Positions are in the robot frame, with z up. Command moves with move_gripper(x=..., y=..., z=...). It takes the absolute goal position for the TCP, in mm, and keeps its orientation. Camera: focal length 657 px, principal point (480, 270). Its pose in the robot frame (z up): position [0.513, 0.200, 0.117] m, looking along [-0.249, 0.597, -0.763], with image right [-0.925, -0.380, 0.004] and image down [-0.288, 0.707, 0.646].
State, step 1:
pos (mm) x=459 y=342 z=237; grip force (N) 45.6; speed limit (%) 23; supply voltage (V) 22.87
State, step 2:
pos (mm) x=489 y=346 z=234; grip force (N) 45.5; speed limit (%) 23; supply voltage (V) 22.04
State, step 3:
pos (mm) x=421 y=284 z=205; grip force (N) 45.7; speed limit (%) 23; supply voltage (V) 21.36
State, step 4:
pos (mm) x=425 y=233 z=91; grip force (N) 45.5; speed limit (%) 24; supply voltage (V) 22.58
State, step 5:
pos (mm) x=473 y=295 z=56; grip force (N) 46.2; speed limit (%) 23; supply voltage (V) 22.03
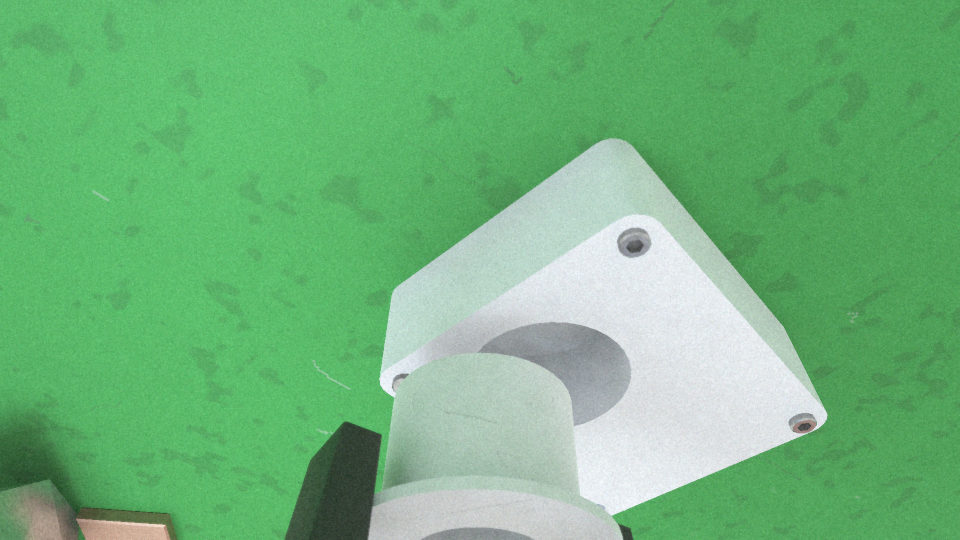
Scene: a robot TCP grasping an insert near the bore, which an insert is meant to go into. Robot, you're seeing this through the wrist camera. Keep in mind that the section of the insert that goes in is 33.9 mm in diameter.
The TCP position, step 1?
x=459 y=342 z=237
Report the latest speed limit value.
23%
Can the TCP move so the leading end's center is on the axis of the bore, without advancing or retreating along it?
move_gripper(x=458, y=295, z=56)
